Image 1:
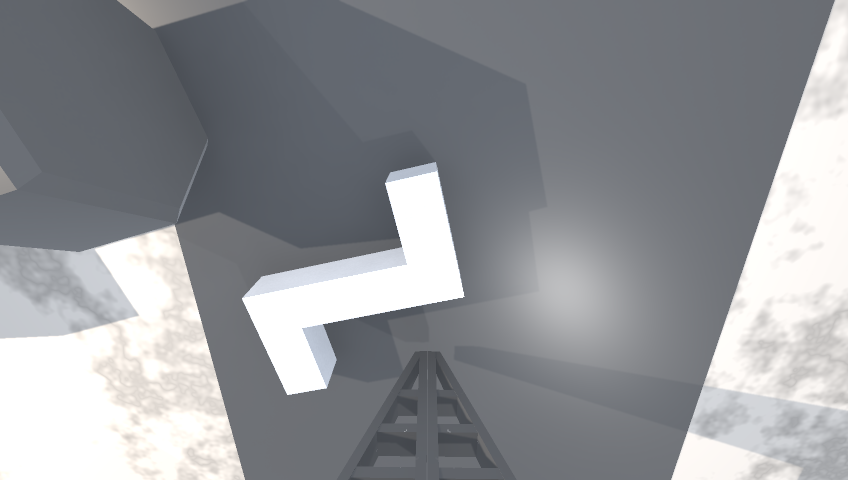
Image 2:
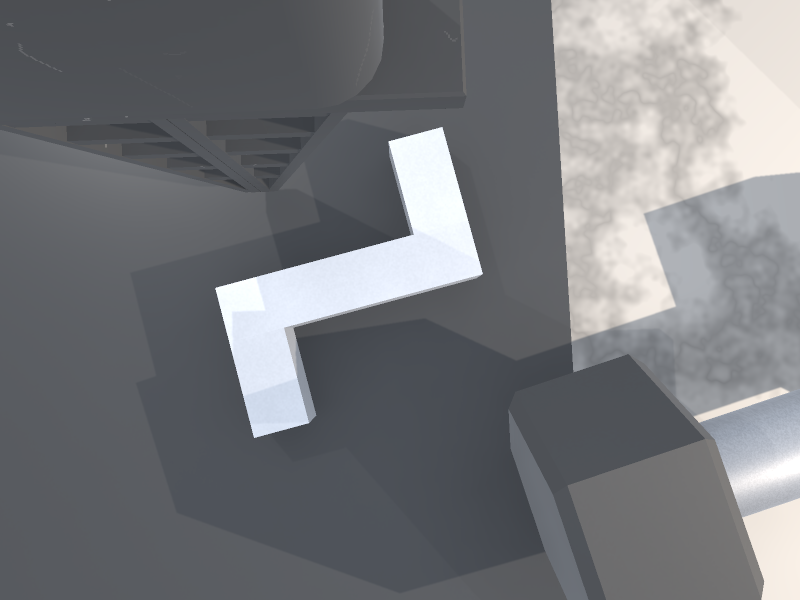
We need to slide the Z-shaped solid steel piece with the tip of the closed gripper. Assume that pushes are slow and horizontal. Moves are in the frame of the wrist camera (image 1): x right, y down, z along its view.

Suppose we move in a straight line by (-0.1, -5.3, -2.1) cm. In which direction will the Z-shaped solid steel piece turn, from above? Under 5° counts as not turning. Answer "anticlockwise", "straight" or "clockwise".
anticlockwise

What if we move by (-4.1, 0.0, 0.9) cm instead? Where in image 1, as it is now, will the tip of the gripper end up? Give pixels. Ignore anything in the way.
(325, 351)

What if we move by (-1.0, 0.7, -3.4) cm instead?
(392, 421)

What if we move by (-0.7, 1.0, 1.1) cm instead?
(409, 373)
